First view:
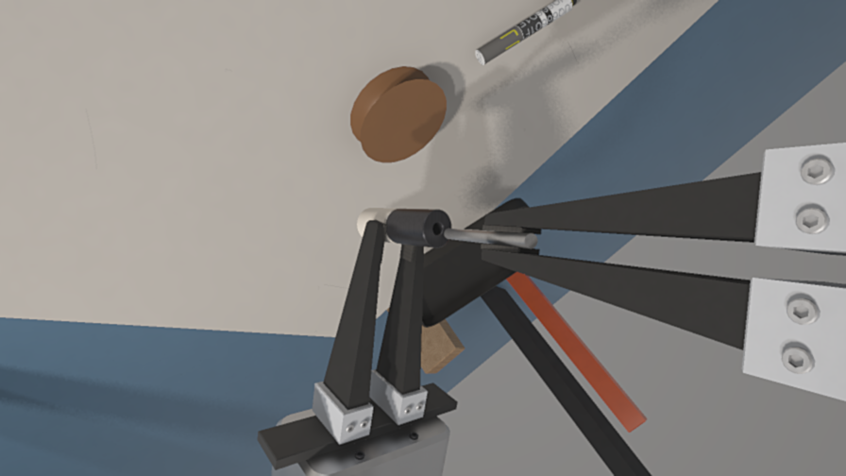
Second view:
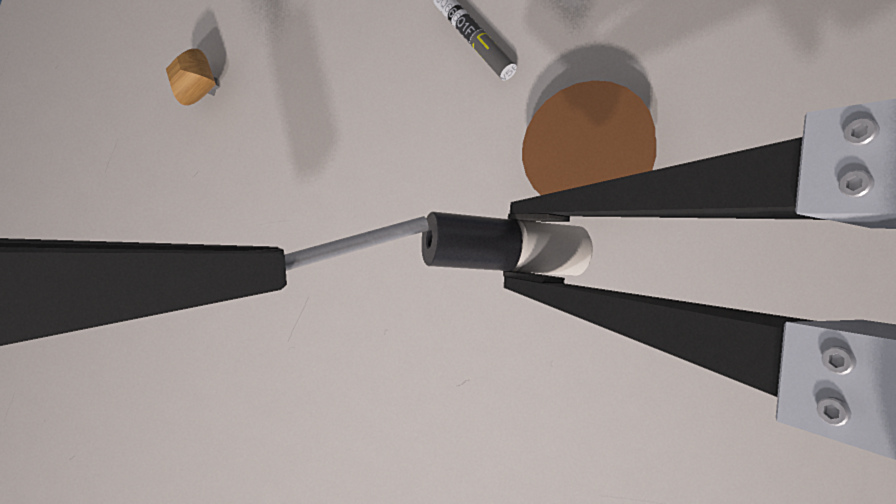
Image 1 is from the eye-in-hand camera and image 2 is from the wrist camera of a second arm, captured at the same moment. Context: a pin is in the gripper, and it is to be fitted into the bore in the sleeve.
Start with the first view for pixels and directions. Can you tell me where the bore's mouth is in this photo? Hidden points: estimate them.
[438, 228]
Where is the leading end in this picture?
[449, 233]
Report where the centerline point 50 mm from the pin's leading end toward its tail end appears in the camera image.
[503, 238]
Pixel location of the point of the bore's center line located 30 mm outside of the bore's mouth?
[487, 232]
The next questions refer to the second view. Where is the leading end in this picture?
[425, 223]
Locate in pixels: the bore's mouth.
[429, 238]
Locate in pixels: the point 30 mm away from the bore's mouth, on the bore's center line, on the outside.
[332, 230]
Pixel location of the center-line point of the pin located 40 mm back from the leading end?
[296, 259]
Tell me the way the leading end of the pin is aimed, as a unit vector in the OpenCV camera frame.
[0.92, -0.28, 0.29]
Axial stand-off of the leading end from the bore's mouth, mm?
2 mm
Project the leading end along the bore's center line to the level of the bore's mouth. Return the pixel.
[432, 223]
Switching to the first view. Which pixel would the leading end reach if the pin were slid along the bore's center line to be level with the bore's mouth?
[445, 233]
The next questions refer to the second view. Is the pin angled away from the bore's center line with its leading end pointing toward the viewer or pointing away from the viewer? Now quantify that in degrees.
toward, 1 degree
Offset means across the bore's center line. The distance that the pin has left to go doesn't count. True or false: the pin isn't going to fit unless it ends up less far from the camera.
False
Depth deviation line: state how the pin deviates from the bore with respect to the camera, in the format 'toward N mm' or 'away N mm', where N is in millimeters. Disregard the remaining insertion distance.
toward 2 mm
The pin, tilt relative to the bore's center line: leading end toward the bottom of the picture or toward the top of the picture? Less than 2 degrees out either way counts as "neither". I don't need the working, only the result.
up
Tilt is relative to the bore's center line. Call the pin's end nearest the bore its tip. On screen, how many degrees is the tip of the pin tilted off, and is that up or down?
20°, up
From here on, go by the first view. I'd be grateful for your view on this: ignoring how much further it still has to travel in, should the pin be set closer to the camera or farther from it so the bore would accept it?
closer
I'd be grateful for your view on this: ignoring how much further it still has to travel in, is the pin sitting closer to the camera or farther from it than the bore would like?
farther
